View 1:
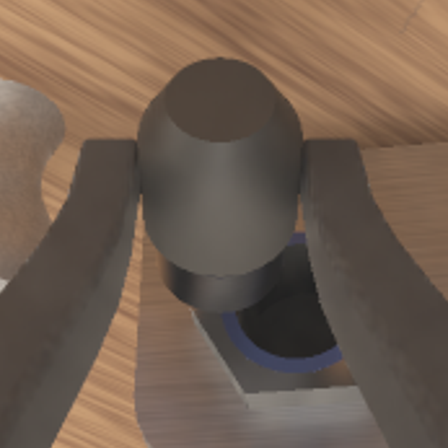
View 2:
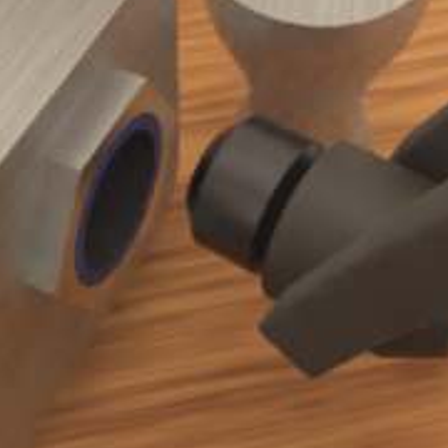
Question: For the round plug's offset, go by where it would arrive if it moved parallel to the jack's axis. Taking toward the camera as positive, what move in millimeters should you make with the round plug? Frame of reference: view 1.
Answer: 3.1 mm
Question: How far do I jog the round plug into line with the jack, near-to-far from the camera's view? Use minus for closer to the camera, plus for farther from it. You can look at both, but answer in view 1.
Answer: -3.1 mm
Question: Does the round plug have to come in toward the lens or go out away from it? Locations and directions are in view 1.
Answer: in
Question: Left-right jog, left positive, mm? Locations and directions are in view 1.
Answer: -10.1 mm
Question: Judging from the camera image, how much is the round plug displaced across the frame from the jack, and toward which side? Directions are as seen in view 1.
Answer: 10.1 mm toward the left
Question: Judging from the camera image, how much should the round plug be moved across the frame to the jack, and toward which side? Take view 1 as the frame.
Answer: 10.1 mm toward the right
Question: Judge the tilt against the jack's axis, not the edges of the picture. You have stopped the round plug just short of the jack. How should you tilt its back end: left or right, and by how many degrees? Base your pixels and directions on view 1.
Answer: Left, 8°
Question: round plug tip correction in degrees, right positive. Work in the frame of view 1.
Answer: 8
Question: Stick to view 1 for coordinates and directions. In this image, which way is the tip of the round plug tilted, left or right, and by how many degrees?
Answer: Left, 8 degrees
